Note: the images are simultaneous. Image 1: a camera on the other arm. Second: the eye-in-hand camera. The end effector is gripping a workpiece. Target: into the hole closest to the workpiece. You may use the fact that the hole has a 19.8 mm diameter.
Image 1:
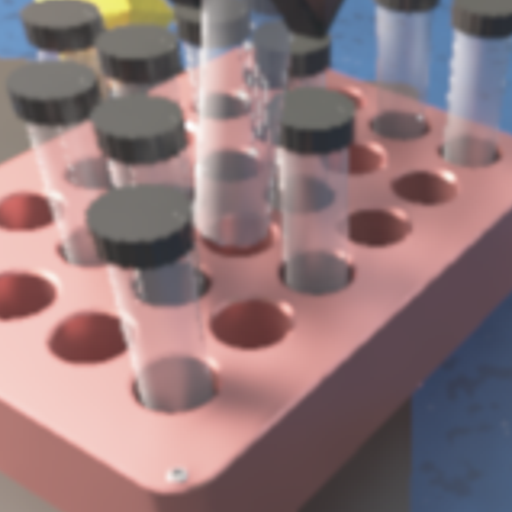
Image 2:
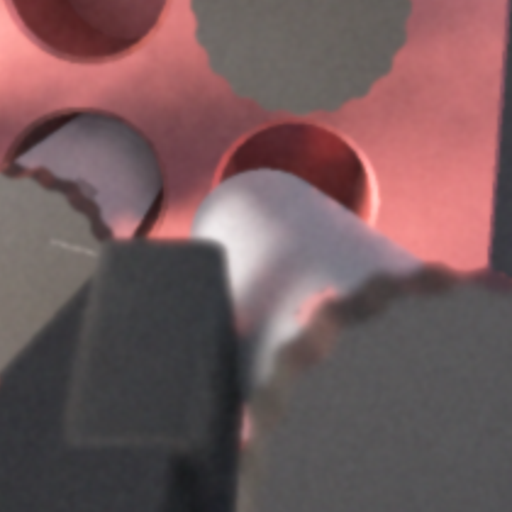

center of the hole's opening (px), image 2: (294, 200)
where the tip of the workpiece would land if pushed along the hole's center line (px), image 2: (270, 197)
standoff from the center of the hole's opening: 25.1 mm
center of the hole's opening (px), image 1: (251, 322)
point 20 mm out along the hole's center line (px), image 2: (292, 235)
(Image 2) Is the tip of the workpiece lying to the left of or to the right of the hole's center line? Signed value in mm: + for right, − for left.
-3.1
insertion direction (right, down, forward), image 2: [-0.05, -0.18, 0.98]
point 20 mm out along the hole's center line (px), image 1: (243, 252)
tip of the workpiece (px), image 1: (231, 226)
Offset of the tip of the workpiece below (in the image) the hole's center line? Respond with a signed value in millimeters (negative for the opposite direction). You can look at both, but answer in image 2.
-0.5
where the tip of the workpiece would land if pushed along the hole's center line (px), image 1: (242, 316)
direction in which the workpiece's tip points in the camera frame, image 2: [-0.21, -0.10, 0.97]
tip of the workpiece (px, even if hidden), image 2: (262, 242)
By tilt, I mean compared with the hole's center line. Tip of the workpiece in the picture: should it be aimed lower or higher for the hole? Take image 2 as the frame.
higher
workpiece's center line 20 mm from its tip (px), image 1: (238, 144)
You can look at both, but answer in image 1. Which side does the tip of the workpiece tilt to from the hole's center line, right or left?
left
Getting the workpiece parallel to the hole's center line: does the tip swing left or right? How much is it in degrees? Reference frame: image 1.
10 degrees right
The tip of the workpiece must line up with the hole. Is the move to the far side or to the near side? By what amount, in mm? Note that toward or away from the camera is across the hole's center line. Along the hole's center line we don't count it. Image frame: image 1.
2.4 mm to the near side
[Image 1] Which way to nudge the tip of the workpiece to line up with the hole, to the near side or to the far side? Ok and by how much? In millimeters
2.4 mm to the near side
